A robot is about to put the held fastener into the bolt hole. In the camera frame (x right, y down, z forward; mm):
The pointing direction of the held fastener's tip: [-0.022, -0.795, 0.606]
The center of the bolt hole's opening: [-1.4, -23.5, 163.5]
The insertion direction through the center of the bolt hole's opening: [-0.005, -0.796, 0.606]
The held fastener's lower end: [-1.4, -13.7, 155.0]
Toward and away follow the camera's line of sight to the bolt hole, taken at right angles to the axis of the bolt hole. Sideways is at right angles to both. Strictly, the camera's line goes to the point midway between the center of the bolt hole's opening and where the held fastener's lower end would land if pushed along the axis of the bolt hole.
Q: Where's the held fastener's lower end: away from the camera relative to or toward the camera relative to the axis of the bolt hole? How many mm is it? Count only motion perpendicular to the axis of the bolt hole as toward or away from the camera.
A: 0.9 mm toward
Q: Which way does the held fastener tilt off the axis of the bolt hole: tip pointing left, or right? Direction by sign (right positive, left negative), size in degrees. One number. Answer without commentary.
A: -1
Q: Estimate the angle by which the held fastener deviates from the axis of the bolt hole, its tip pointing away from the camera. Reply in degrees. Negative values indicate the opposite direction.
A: 0
